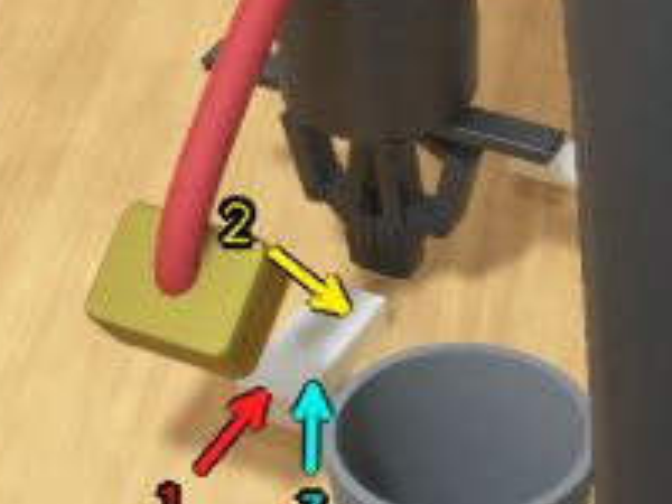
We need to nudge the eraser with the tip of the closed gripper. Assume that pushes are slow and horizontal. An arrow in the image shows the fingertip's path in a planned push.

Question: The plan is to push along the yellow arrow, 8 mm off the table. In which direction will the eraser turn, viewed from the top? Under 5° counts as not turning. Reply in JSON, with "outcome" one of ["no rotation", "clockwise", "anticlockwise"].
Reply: {"outcome": "clockwise"}
